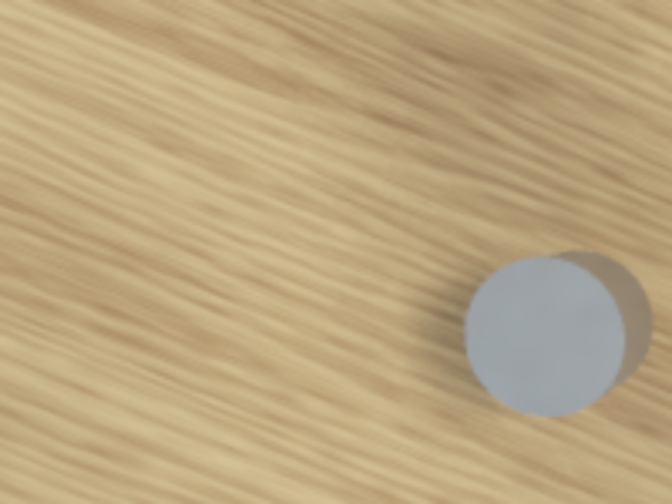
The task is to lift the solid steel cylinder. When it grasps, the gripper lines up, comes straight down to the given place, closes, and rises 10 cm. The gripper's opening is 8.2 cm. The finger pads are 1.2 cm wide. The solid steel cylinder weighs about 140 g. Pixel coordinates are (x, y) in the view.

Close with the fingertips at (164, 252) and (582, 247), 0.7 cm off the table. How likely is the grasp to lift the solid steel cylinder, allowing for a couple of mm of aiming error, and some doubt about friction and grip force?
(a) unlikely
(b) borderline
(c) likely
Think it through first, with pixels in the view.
Way in: a finger hits the solid steel cylinder at (564, 283).
Answer: a
